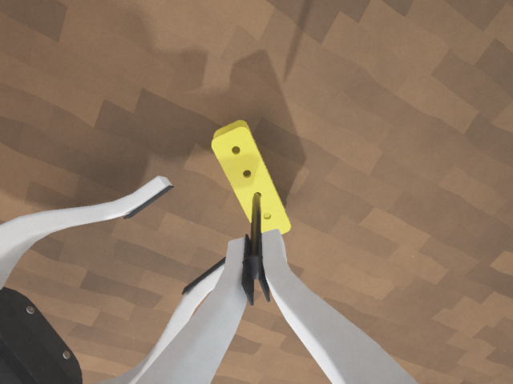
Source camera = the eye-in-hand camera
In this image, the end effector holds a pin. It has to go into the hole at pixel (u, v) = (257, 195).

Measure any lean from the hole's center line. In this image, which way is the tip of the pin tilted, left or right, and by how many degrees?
Right, 6 degrees
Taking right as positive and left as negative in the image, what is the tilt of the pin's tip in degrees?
6°
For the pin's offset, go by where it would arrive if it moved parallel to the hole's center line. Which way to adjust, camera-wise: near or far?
Far.
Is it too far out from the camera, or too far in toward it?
Too far in toward the camera, 6 mm.
